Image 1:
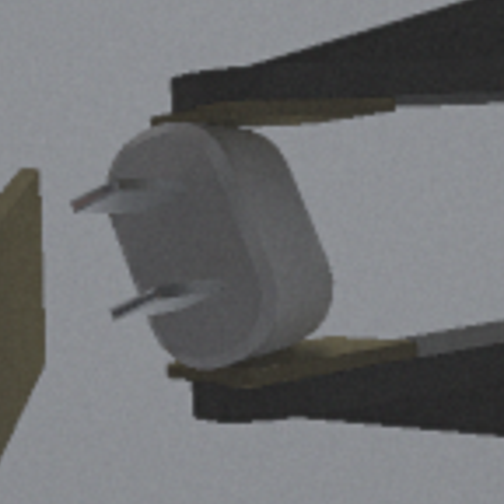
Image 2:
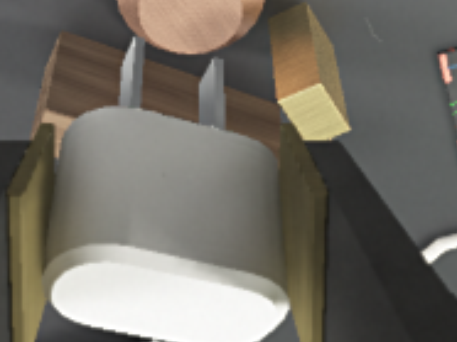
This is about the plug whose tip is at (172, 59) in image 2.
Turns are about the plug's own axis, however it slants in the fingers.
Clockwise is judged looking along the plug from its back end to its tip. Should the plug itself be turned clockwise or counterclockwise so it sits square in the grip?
Counterclockwise
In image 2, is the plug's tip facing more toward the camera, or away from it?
Away
